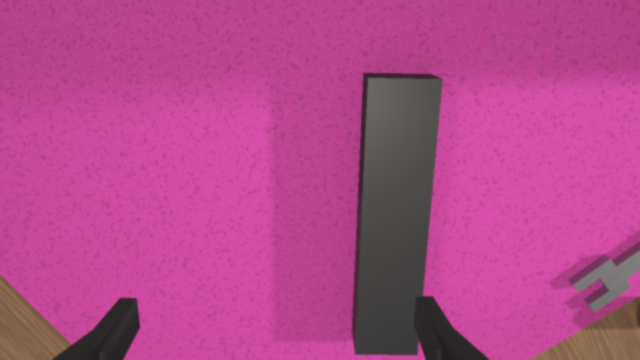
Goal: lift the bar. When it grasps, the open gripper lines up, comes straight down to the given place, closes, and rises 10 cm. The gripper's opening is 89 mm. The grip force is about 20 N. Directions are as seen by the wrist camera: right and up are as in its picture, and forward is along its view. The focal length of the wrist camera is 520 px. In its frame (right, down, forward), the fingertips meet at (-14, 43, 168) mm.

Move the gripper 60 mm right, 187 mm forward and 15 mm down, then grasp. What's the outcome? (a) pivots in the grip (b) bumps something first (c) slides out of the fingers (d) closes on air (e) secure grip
e

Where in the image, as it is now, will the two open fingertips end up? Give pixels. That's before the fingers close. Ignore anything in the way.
(322, 265) and (452, 264)
